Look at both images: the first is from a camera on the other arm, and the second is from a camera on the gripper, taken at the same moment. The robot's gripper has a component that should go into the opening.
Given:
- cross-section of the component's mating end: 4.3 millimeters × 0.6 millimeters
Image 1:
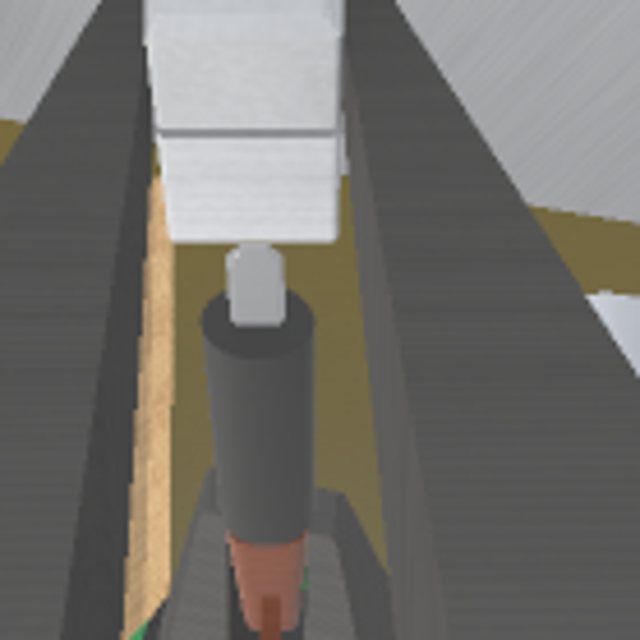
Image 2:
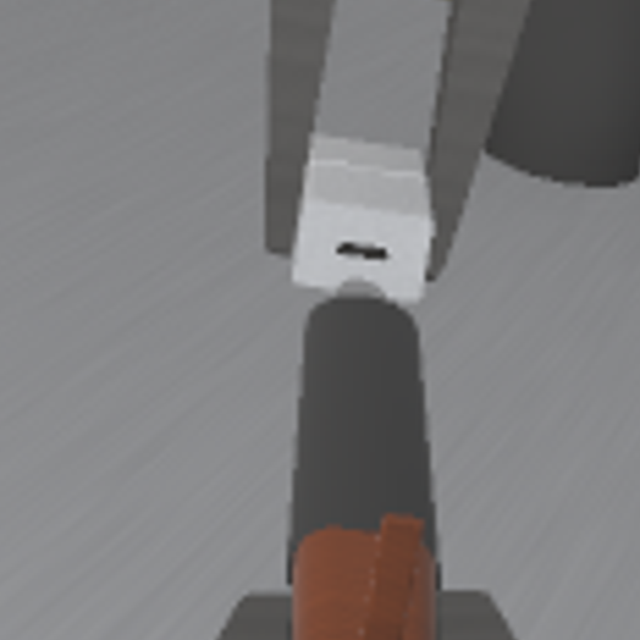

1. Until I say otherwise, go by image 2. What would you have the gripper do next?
It's lined up and straight, so slide it straight in.
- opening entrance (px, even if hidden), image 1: (252, 187)
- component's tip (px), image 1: (254, 245)
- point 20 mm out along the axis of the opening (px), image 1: (258, 323)
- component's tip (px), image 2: (361, 281)
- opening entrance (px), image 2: (362, 251)
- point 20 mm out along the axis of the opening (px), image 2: (363, 332)
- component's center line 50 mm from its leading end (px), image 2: (363, 575)
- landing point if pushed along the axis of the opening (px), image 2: (361, 251)
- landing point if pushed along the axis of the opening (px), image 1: (251, 187)
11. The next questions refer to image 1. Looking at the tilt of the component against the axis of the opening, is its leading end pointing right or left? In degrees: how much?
0°
